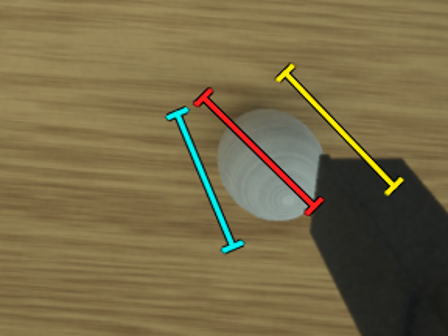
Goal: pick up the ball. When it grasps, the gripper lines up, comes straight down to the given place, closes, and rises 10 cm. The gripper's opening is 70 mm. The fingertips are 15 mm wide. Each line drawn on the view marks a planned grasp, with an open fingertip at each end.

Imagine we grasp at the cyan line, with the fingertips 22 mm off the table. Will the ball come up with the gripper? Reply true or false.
false
